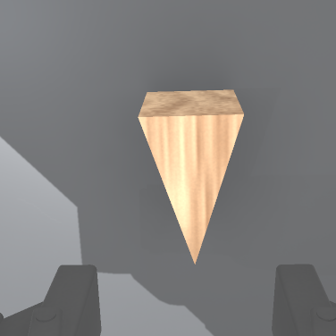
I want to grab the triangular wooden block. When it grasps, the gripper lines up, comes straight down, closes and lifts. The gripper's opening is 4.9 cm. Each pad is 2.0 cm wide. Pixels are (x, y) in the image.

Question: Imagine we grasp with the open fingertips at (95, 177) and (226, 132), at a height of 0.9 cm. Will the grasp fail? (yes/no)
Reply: yes
